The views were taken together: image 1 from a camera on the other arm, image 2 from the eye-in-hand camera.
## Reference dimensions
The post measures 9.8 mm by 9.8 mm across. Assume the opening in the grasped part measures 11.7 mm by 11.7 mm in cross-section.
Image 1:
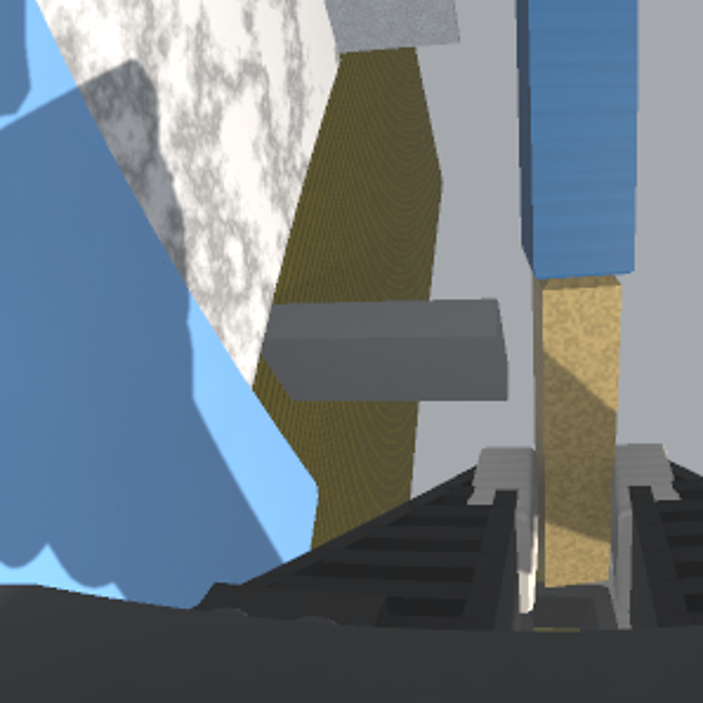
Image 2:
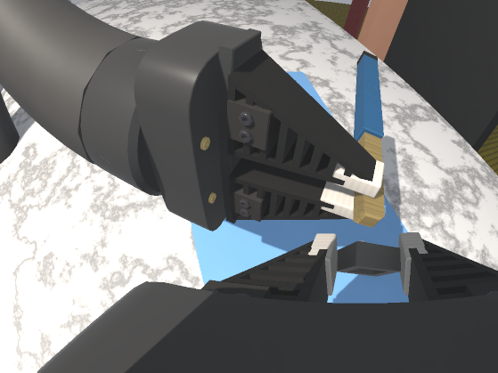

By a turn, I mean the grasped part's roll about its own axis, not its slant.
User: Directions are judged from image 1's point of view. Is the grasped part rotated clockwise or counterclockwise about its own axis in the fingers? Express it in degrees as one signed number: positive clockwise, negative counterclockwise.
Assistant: -28
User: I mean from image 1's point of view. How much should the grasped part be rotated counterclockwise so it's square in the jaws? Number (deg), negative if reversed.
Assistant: -28
